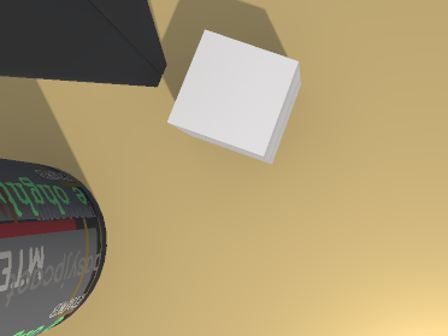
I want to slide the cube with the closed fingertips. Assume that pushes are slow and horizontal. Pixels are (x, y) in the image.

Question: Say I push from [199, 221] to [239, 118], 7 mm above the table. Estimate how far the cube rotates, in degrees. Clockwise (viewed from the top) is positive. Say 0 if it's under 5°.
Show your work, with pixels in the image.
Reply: In the image, it goes mostly up.
The center of mass is at [240, 101]. Projected to the push's height, it's at [244, 106].
The push's line passes through the center of mass.
Pushing up, through the center of mass, slides it with almost no turn.
Answer: 0
